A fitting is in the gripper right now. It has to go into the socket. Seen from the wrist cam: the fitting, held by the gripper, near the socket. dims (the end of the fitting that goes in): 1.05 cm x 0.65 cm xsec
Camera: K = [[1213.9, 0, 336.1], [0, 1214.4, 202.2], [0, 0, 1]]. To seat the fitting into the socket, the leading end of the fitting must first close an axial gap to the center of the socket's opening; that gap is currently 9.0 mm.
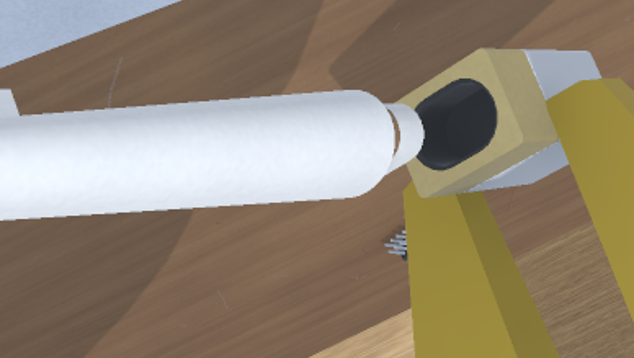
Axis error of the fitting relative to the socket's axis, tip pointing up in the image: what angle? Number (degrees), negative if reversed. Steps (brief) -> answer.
Tip at (388, 141)
30 mm back along its center line: (185, 155)
If it were straight, that would be at (185, 155)
The difference has a component of 0.2 px down in the image
At about 11.05 px/mm, that's 0.2 / 11.05 = 0.0 mm
Its tail end leans asin(0.0 / 30) = 0° that way
Answer: 0
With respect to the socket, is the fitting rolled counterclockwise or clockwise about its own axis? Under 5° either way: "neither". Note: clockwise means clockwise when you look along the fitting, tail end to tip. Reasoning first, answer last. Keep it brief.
Across its tip, its midline runs from (378, 116) to (398, 166)
Matched to the socket, that would run from (378, 116) to (398, 166)
So it's rolled about 0°
Answer: neither
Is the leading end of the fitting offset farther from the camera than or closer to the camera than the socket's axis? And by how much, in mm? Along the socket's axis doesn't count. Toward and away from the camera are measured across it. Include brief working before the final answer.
Tip at (388, 141), socket at (451, 125)
Gap along the axis ≈ 9.0 mm
Pushed straight in, it lands at (436, 138)
Its miss has a component of 16.2 px farther from the camera
Scale that way ≈ 7.17 px/mm
Offset = 16.2 / 7.17 = 2.3 mm
Answer: 2.3 mm farther
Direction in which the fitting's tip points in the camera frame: [0.65, -0.08, 0.76]
